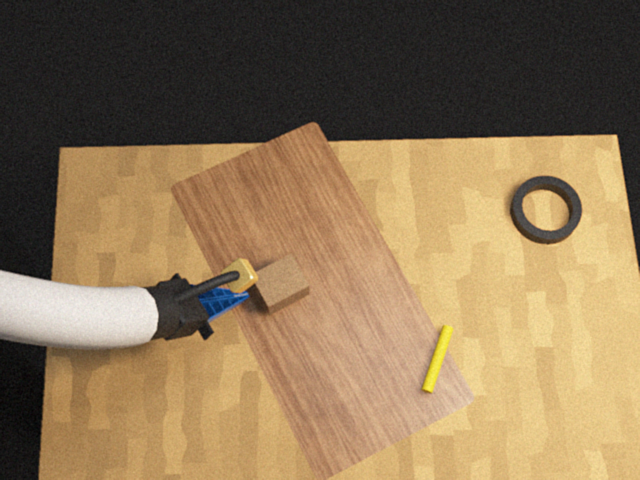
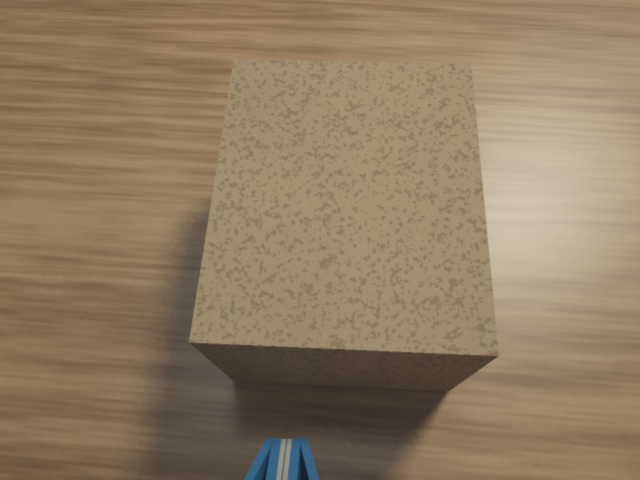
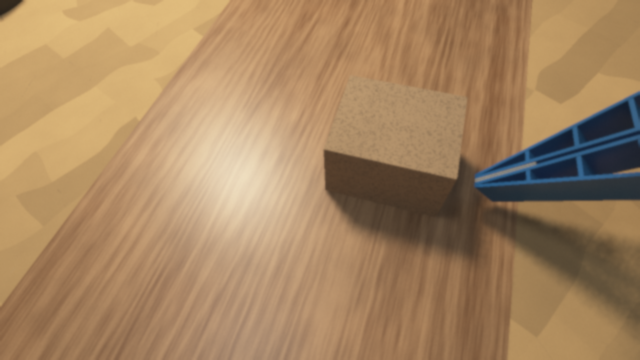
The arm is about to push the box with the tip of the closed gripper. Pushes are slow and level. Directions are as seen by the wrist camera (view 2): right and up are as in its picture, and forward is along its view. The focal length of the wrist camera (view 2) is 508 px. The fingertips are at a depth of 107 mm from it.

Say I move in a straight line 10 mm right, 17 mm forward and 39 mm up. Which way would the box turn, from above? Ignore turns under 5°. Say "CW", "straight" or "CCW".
straight

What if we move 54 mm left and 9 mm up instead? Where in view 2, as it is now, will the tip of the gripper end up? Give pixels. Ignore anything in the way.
(33, 433)

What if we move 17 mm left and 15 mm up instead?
(208, 403)

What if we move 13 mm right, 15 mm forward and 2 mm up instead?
(344, 436)

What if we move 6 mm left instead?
(260, 474)
